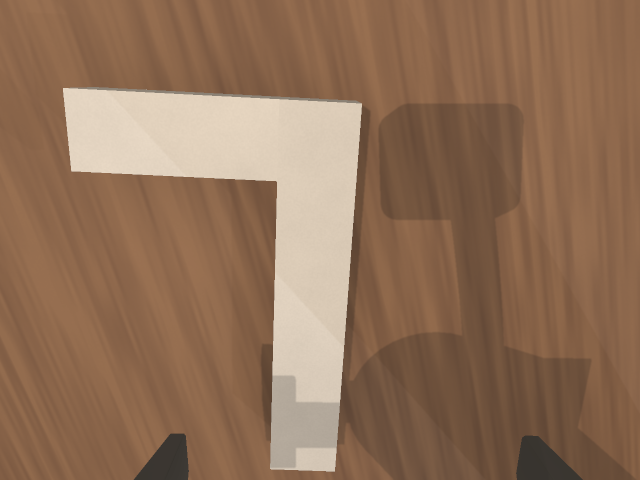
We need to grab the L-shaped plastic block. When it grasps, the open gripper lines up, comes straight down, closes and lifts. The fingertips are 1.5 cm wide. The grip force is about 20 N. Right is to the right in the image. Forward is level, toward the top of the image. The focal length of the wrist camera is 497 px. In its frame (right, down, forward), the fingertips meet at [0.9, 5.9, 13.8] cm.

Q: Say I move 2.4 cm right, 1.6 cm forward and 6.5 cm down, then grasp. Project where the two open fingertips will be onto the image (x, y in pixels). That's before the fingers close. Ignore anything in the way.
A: [286, 301] and [521, 303]

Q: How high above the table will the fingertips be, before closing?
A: 1.6 cm

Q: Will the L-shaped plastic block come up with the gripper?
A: No.

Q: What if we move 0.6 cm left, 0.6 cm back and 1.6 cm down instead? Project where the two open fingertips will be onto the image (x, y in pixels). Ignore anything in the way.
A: [182, 432] and [477, 434]

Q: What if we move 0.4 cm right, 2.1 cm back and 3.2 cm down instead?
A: [225, 437] and [487, 438]

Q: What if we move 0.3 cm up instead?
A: [184, 461] and [523, 464]

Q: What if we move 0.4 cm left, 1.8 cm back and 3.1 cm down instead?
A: [201, 431] and [465, 433]
